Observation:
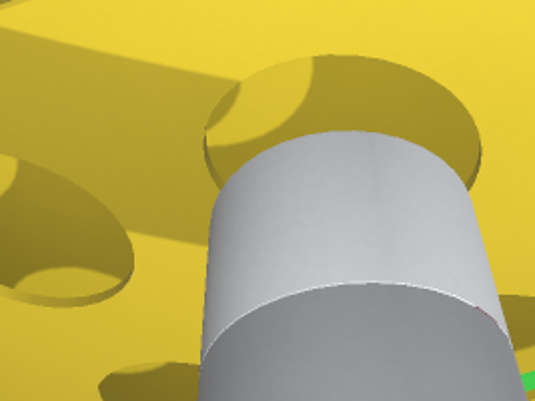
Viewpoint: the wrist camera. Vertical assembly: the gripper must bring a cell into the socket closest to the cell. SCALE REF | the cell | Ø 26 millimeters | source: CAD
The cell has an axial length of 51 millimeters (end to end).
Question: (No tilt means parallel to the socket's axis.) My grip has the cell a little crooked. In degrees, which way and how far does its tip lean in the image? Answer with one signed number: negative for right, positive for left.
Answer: 5°
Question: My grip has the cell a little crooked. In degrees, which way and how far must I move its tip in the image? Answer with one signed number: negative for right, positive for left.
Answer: -5°
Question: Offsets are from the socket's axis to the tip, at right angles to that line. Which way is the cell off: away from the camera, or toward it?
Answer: away
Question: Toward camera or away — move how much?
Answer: 4 mm toward the camera.
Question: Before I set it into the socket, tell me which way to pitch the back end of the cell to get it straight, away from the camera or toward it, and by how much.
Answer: Away from the camera by 8°
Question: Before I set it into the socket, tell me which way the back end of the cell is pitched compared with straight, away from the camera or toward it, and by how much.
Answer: Toward the camera by 8°
